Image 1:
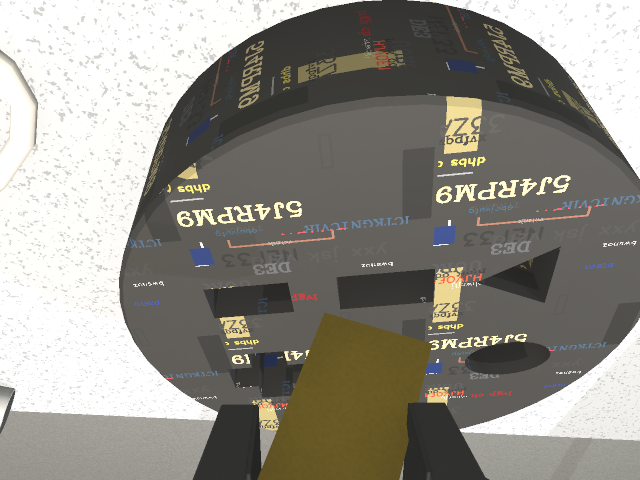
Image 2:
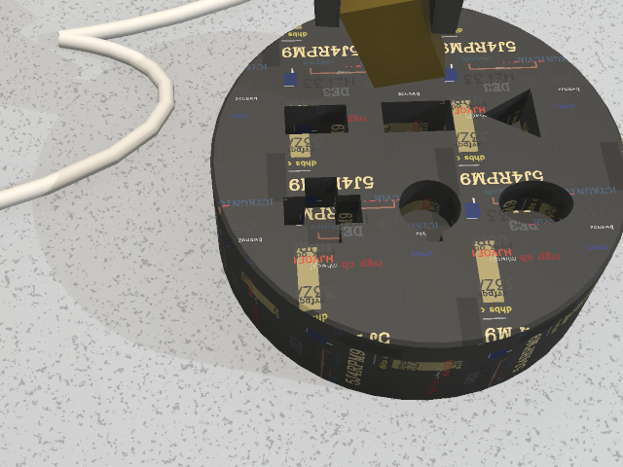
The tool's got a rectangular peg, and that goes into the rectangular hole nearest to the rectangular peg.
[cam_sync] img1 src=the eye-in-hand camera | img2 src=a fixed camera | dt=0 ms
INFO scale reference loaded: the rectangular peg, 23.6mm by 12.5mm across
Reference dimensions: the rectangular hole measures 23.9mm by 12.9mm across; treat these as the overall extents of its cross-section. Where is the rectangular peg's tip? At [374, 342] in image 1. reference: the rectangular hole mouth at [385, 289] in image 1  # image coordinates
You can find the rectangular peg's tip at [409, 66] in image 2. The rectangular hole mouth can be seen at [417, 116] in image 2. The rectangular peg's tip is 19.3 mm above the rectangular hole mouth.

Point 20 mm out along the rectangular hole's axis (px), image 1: [395, 358]
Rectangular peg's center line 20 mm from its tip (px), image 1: [348, 426]
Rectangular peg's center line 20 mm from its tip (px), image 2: [393, 29]
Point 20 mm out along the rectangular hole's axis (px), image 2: [424, 78]
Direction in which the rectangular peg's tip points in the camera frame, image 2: [0.32, 0.44, 0.84]
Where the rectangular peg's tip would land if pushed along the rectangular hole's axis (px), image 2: [403, 103]
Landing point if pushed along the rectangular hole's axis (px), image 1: [367, 276]
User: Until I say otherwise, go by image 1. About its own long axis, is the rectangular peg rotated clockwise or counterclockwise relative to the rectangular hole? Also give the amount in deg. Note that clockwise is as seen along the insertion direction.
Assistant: 7 degrees clockwise
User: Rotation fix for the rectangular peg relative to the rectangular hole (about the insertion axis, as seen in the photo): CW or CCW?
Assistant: CCW
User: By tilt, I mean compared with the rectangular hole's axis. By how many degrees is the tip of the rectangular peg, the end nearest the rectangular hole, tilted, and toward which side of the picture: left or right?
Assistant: 21° to the right
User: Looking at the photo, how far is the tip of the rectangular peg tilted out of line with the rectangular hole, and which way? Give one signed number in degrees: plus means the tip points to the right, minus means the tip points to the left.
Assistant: 21°
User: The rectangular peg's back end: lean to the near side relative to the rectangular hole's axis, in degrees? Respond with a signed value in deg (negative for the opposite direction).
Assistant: 0
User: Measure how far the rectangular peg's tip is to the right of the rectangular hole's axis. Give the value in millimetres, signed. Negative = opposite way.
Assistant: -4.1
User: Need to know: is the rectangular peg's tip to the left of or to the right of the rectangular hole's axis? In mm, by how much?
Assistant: 4.1 mm left
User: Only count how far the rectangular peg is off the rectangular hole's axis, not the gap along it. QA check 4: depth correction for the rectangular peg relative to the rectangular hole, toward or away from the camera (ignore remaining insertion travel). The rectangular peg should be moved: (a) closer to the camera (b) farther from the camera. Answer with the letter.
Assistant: b
